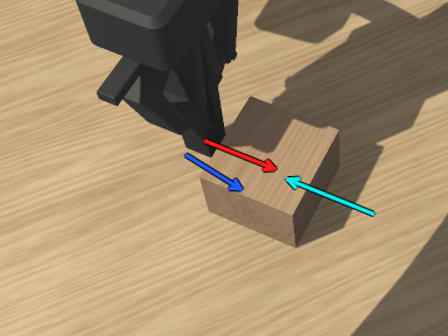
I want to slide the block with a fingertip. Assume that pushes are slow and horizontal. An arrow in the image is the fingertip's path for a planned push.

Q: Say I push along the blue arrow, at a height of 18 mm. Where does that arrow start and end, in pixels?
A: From (186, 155) to (240, 188)

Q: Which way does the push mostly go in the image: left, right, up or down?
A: right

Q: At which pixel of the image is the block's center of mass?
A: (272, 171)

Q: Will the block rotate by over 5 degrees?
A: Yes.
